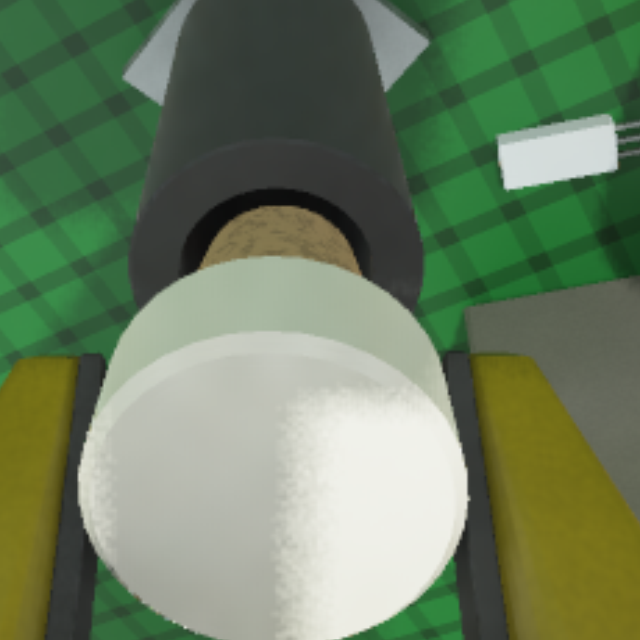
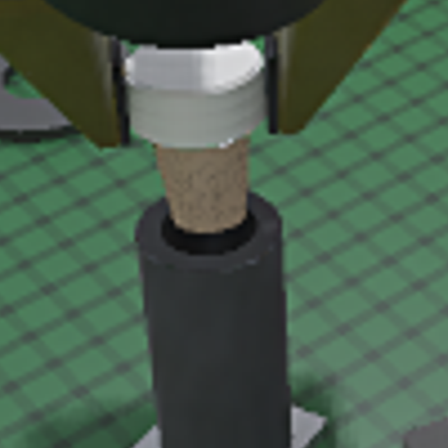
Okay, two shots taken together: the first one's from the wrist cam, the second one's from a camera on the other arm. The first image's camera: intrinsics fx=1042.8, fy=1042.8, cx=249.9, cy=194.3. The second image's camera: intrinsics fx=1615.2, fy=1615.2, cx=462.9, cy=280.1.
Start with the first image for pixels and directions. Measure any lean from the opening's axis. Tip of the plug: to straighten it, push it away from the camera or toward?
Toward
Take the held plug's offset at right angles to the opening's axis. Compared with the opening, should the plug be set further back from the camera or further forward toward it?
Further back
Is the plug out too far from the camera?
No
